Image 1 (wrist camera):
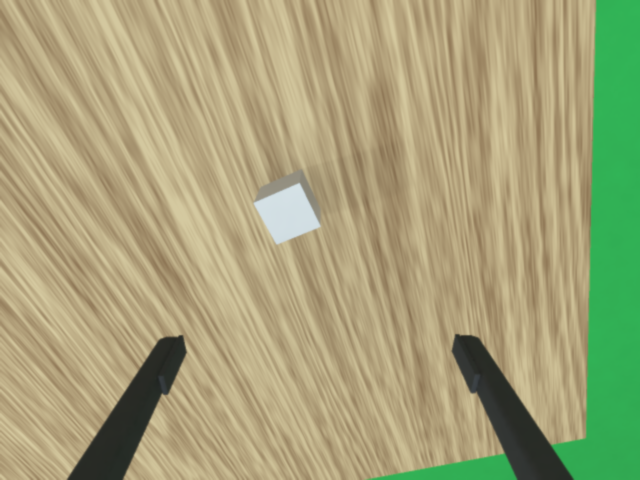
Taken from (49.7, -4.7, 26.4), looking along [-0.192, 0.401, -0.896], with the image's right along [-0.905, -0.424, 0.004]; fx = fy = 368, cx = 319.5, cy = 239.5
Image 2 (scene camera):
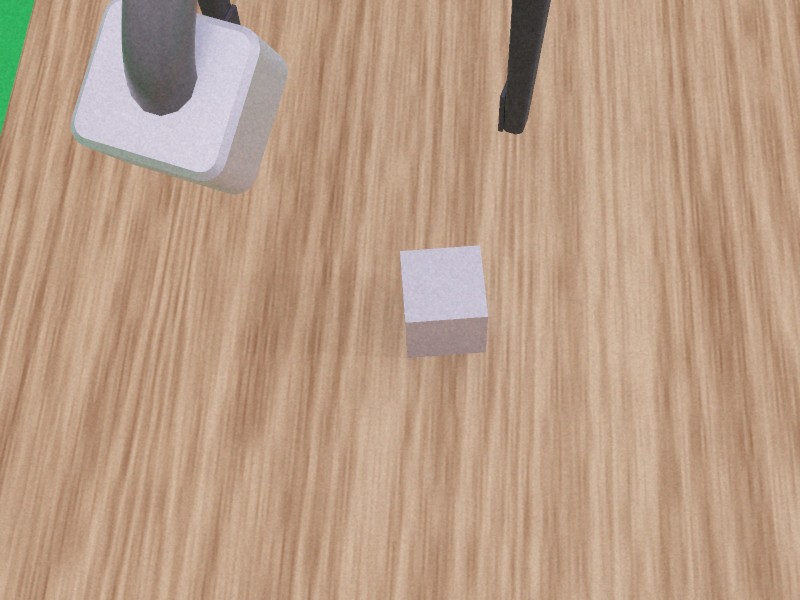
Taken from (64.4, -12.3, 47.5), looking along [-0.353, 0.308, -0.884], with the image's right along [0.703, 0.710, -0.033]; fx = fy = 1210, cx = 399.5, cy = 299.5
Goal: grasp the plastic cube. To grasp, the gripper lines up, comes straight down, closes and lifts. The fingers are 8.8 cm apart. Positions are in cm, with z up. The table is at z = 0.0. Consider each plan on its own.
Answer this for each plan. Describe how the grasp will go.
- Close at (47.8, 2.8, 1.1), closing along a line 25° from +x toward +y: It slips out as the fingers close.
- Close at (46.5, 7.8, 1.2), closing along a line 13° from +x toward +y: The fingers miss it, and close on air.
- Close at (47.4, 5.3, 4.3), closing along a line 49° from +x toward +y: The fingers miss it, and close on air.
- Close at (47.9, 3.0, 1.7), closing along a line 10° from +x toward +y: It slips out as the fingers close.
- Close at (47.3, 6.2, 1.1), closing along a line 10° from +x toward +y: It slips out as the fingers close.
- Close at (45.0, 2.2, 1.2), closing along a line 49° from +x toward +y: A finger hits the plastic cube on the way in.
